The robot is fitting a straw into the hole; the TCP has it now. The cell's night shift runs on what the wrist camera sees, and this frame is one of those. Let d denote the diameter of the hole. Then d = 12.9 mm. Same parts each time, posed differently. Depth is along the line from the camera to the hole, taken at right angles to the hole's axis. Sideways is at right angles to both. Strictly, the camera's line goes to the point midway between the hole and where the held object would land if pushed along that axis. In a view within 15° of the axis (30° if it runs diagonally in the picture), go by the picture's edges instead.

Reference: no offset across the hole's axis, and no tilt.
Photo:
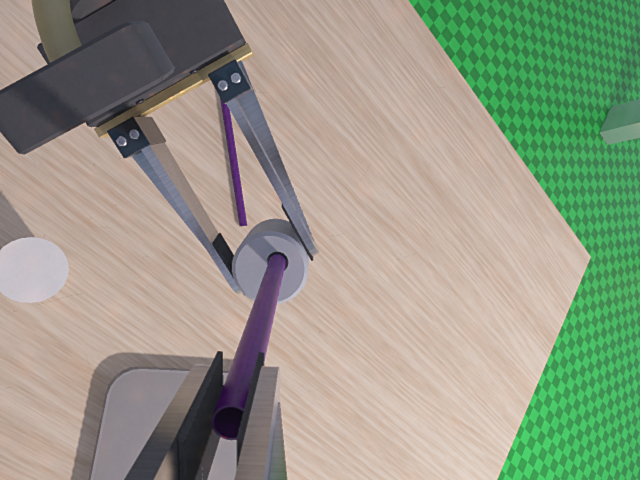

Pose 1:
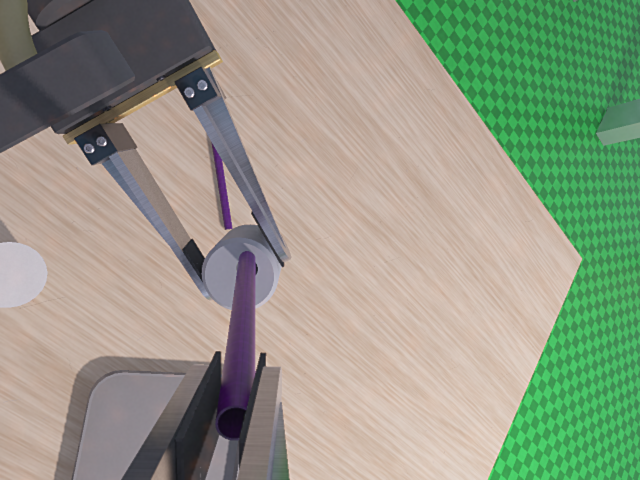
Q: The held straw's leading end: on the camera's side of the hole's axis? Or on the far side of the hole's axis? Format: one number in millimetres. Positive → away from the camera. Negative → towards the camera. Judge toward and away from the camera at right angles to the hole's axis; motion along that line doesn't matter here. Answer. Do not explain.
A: -5.5
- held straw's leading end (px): (247, 259)
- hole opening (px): (246, 268)
